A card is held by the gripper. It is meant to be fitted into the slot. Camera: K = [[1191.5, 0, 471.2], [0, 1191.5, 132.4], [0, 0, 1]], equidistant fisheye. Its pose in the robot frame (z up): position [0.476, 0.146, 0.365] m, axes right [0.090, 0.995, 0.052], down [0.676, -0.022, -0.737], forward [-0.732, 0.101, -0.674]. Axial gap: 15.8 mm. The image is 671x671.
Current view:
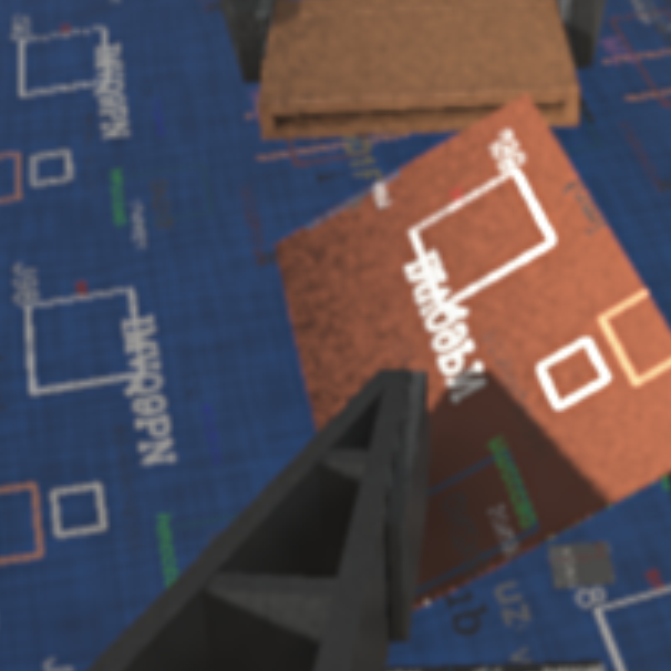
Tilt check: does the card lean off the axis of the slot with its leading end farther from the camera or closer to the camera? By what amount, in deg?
farther, 1 degree
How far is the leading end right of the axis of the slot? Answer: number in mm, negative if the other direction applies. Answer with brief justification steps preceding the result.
Leading end at (399, 170), slot at (419, 115)
Gap along the axis ≈ 15.8 mm
Pushed straight in, it lands at (398, 123)
Its miss has a component of 21.1 px left
Scale that way ≈ 5.22 px/mm
Offset = 21.1 / 5.22 = 4.0 mm
So: -4.0
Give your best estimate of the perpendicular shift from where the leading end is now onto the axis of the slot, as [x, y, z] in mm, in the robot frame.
[-0.2, 4.0, 1.9]
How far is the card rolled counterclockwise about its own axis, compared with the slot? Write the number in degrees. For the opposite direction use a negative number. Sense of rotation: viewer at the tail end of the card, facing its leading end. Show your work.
Across its leading end, its midline runs from (281, 242) to (521, 97)
Matched to the slot, that would run from (259, 193) to (534, 148)
So it's rolled about 27° counterclockwise
So: +27
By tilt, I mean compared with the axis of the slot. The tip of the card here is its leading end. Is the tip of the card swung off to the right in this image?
No.
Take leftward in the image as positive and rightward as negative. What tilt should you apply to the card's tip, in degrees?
-12°
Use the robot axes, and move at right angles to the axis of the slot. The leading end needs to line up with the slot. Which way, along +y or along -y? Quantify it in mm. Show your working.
Move right ≈ 4.0 mm, along [0.03, 1.00, 0.04]
Move farther from the camera ≈ -1.7 mm, along [0.16, 0.04, -0.99]
y: 4.0 × 1.0 + -1.7 × 0.04 = 3.9 mm
So: +y, 3.9 mm
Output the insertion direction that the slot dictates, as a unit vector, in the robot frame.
[-0.99, 0.04, -0.16]
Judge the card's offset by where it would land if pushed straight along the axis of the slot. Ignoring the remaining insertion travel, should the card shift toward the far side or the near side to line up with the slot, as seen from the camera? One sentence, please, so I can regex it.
It should shift toward the near side.
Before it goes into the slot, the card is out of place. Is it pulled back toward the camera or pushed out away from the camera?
Pushed out
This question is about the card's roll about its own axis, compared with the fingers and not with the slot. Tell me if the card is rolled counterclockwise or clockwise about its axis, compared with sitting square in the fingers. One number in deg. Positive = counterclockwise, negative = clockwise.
+27
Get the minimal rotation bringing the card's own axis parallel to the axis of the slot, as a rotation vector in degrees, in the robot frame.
[2, 1, -11]
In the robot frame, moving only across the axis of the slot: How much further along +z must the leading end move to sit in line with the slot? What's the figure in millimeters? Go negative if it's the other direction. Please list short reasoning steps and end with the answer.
Move right ≈ 4.0 mm, along [0.03, 1.00, 0.04]
Move farther from the camera ≈ -1.7 mm, along [0.16, 0.04, -0.99]
z: 4.0 × 0.04 + -1.7 × -0.99 = 1.8 mm
So: +1.8
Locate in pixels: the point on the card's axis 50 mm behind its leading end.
(472, 355)
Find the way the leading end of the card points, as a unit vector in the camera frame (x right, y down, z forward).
[-0.26, -0.52, 0.81]
